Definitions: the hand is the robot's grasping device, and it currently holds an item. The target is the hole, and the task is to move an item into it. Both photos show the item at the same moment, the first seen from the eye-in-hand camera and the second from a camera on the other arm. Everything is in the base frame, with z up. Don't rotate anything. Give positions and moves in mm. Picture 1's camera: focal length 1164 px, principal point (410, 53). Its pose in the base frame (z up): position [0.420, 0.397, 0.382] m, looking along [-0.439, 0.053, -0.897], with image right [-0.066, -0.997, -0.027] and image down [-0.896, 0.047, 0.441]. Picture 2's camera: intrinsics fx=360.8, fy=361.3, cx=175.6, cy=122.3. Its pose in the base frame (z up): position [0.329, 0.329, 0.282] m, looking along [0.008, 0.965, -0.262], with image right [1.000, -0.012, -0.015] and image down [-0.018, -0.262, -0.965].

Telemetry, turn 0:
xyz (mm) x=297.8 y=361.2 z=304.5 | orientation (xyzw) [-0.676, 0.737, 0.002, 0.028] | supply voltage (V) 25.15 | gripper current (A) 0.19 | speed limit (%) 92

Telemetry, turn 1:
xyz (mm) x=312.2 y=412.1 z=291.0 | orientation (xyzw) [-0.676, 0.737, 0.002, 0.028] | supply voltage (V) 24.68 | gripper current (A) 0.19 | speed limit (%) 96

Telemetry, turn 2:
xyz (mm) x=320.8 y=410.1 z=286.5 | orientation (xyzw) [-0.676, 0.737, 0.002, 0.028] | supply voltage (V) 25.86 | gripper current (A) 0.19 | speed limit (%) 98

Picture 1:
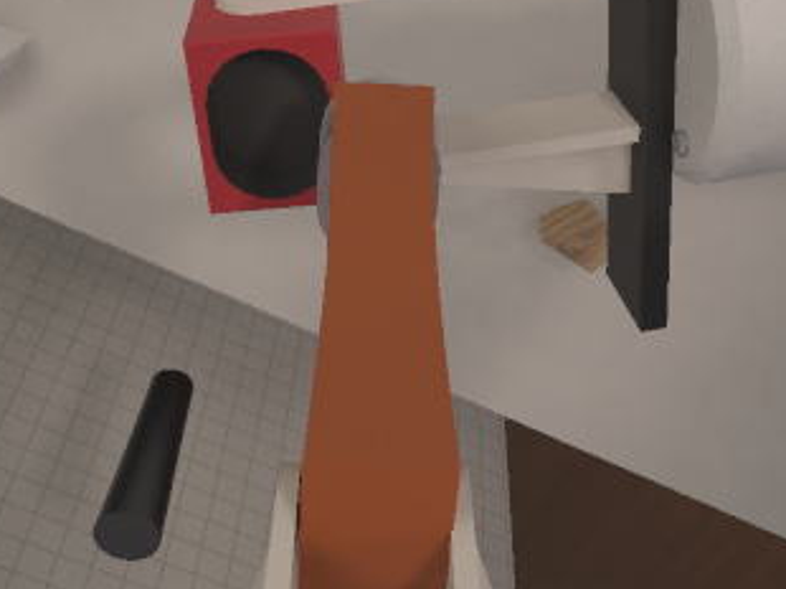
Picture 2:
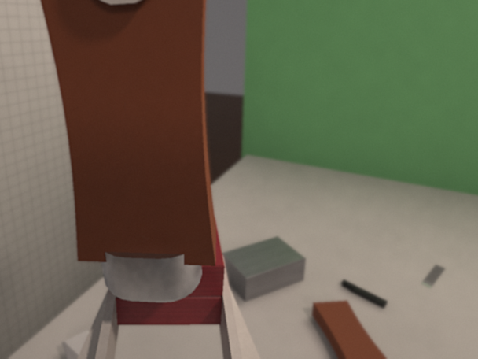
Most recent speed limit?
98%
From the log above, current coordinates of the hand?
x=320.8 y=410.1 z=286.5
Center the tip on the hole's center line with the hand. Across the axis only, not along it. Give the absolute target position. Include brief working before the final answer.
Now at x=320.8 y=410.1 z=286.5
Move by x=4.4 y=17.4 z=1.4
x: 320.8 + 4.4 = 325.2
y: 410.1 + 17.4 = 427.5
z: 286.5 + 1.4 = 287.9
Answer: x=325.2 y=427.5 z=287.9
